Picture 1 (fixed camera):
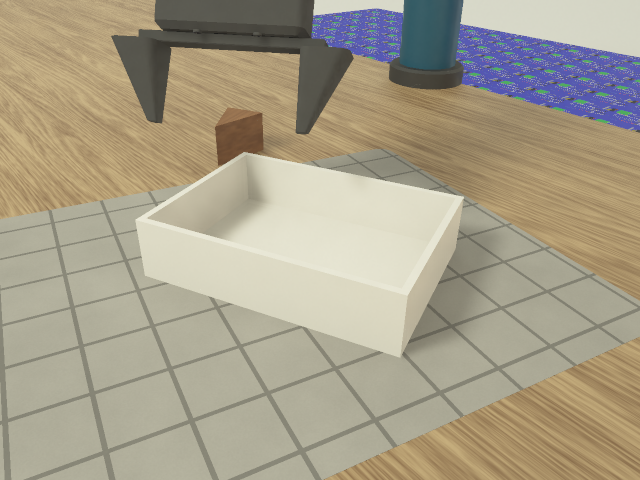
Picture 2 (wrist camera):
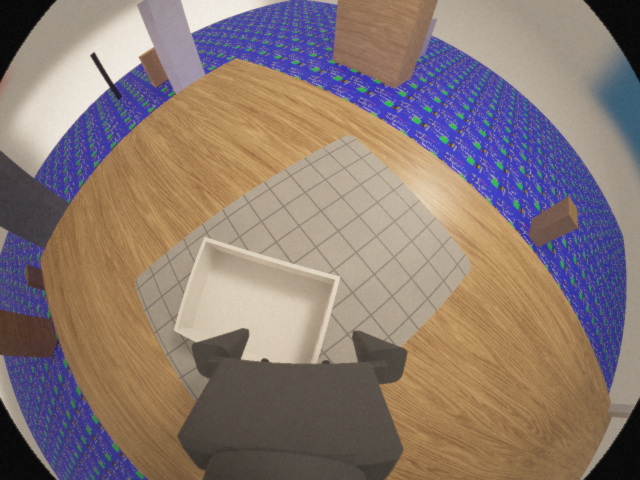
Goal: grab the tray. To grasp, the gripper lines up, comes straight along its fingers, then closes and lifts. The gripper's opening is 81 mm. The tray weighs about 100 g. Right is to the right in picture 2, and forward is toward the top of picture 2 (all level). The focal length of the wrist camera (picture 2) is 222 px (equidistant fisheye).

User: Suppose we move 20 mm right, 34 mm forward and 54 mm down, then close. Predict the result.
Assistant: It's held firmly, and lifts cleanly.
